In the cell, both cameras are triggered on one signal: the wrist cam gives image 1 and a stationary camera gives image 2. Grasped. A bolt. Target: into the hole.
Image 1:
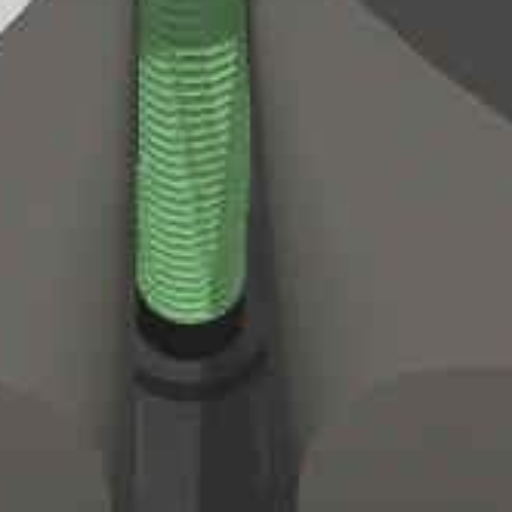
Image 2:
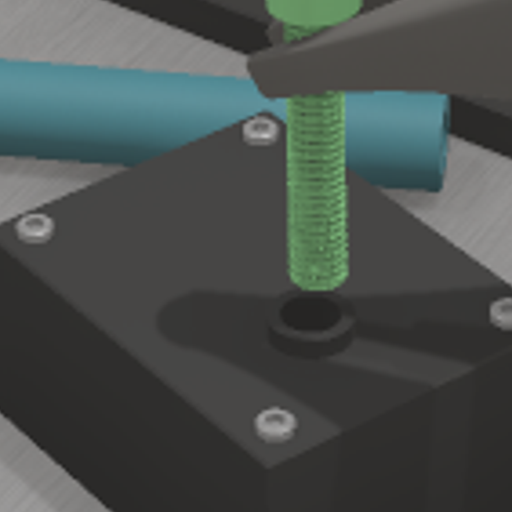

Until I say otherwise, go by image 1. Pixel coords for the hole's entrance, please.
(189, 310)
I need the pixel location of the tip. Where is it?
(190, 279)
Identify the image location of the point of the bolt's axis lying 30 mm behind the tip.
(191, 35)
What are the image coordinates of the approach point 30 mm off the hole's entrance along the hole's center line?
(185, 89)
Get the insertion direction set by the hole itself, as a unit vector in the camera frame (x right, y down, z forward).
[0.02, 0.57, 0.82]
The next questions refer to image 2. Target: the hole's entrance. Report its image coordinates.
(310, 313)
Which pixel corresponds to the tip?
(318, 275)
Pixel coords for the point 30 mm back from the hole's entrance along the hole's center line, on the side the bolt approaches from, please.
(310, 131)
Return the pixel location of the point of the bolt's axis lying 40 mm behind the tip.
(314, 24)
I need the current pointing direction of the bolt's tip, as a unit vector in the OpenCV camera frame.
[0.05, 0.84, 0.53]
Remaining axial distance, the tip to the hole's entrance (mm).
6.6 mm
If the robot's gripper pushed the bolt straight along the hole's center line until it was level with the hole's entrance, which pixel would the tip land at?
(317, 314)
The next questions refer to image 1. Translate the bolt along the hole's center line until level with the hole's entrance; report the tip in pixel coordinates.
(191, 322)
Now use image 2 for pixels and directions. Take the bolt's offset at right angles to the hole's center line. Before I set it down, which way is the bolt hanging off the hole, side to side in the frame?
Right
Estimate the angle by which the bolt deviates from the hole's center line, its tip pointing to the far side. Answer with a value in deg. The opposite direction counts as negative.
-0.8
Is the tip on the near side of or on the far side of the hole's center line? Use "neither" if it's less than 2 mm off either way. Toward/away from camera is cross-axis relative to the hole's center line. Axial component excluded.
neither
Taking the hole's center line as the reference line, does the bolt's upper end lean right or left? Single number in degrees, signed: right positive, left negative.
-0.8
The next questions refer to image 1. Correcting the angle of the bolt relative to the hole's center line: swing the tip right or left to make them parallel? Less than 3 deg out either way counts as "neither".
neither
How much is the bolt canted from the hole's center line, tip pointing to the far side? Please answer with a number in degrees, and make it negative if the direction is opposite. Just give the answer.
-1.0
